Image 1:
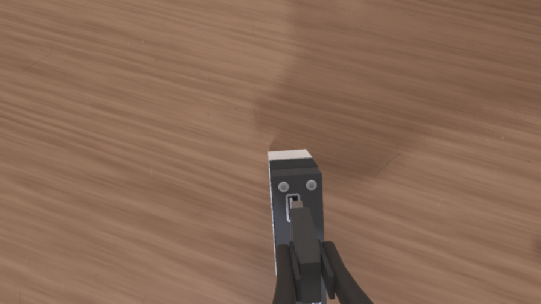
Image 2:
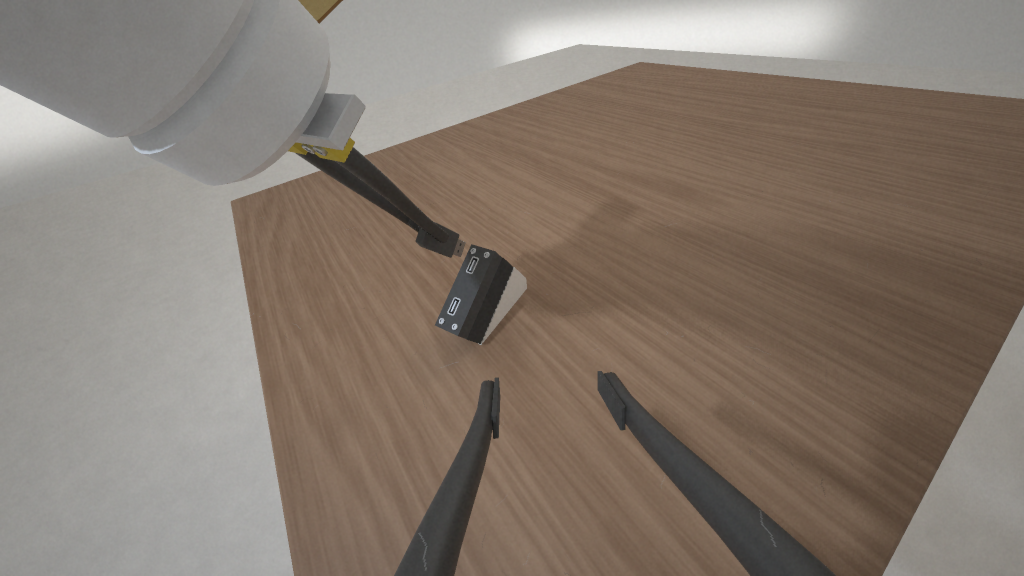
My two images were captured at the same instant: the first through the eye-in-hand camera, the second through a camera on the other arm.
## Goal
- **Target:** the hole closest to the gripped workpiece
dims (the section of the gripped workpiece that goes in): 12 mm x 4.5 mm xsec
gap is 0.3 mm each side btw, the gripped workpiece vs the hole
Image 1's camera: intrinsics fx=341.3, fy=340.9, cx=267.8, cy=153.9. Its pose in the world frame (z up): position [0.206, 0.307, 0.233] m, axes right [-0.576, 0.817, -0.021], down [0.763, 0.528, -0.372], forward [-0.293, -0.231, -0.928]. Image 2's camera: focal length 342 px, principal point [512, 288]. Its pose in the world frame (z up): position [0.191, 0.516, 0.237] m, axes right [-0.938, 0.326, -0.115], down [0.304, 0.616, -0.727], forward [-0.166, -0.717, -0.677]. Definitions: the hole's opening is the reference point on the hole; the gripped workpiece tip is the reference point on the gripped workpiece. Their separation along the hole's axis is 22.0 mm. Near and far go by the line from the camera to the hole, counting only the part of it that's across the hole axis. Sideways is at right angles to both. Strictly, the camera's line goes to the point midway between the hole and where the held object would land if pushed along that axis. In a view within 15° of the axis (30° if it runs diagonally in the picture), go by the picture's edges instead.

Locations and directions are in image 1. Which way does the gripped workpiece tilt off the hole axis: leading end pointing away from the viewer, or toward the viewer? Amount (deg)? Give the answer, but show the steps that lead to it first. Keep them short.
If it were straight, the gripped workpiece would be seen about 20° from end-on
It's seen about 29° from end-on
Its rear end leans 29 - 20 = 9° away from the viewer, so its leading end points toward the viewer
So: Toward, 9°

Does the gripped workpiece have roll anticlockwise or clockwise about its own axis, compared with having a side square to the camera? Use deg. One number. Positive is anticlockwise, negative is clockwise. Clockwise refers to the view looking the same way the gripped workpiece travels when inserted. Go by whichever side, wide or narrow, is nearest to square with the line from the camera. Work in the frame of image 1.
-8

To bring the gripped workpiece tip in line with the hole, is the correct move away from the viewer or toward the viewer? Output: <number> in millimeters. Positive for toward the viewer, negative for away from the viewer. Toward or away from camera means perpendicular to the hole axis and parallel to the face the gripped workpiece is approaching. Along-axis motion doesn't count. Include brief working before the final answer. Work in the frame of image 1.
Image 1: leading end at [296, 213], hole at [293, 207]
Image 2: leading end at [461, 249], hole at [472, 265]
Let g be the gap along the axis, d the offset away from image 1's camera, and s the offset to the right in image 1
s ≈ 0.9 mm
In image 1 it looks 2.6 mm out along the axis: 0.33 g + 0.94 d - 0.01 s = 2.6
In image 2 it looks 14.0 mm out along the axis: 0.59 g - 0.37 d - 0.72 s = 14.0
Solving: g = 21.8 mm, d = -4.9 mm
So: -4.9

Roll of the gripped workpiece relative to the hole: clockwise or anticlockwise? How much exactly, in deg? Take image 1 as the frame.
0°
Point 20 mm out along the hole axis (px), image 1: [297, 222]
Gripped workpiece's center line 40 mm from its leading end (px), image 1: [308, 273]
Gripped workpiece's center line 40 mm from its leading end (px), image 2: [427, 234]
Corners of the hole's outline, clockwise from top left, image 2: [473, 257], [477, 259], [471, 272], [466, 271]
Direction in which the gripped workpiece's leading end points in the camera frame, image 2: [0.44, 0.15, 0.89]
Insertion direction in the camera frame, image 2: [0.38, 0.29, 0.88]
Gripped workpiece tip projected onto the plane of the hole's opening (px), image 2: [474, 259]
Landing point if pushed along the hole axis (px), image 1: [292, 198]
